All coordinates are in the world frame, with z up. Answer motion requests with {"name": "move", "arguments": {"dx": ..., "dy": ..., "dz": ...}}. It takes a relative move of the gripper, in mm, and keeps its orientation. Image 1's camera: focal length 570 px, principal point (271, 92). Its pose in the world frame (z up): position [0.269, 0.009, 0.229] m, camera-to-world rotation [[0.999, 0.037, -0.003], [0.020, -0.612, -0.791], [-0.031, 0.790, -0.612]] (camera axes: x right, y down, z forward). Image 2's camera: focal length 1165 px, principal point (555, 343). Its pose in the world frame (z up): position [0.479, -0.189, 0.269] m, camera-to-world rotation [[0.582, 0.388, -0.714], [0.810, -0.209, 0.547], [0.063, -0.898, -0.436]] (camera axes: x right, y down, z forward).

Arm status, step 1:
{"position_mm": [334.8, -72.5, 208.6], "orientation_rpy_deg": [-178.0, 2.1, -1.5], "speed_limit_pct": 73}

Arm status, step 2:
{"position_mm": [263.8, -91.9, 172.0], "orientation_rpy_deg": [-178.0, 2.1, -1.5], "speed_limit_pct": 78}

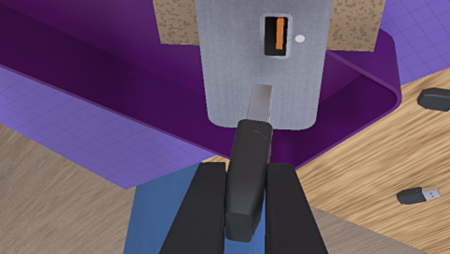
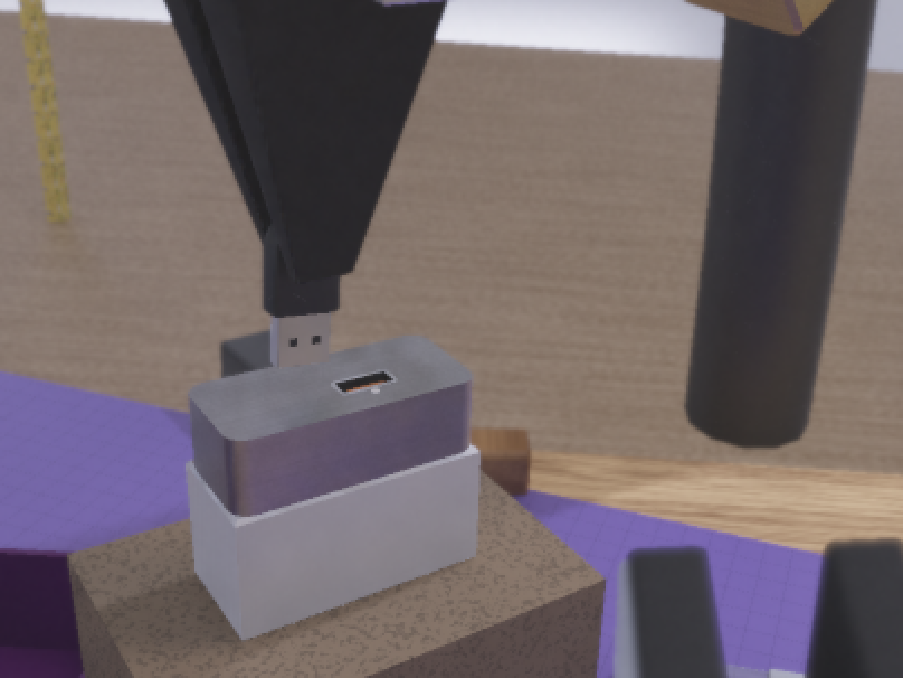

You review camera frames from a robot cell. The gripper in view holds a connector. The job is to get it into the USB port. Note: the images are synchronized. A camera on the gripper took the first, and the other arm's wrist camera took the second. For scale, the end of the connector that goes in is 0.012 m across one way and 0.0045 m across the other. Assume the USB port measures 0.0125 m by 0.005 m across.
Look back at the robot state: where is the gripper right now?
[263.8, -91.9, 172.0]
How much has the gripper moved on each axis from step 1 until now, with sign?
[-71.0, -19.4, -36.6]
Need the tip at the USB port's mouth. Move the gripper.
{"name": "move", "arguments": {"dx": 2.5, "dy": 14.2, "dz": -7.2}}
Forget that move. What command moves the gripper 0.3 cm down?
{"name": "move", "arguments": {"dx": 0.0, "dy": 0.0, "dz": -3.0}}
